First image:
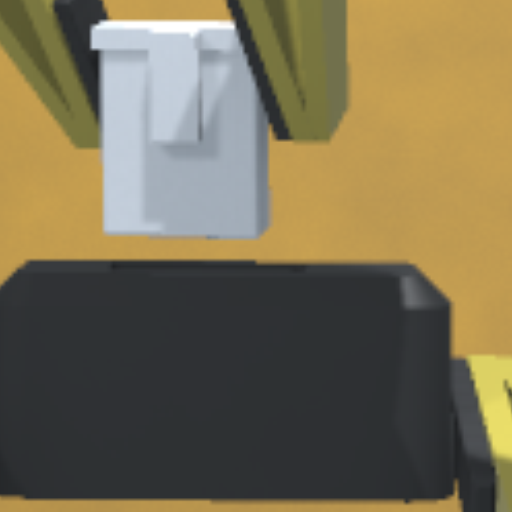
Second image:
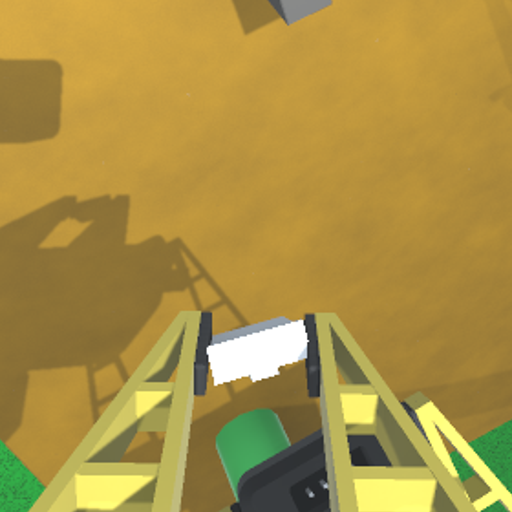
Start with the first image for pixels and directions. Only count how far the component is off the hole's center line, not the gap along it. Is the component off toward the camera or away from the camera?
away from the camera

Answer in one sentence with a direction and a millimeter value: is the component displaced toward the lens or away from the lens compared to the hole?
It is displaced 28 mm away from the lens.

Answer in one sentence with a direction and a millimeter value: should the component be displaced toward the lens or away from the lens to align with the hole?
It should be displaced 28 mm toward the lens.

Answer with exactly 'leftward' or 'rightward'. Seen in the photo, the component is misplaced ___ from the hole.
leftward

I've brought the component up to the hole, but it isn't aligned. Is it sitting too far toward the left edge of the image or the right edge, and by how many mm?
The left edge, 2 mm

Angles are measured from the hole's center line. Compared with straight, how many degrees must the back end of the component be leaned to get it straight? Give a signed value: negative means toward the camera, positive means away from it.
+8°
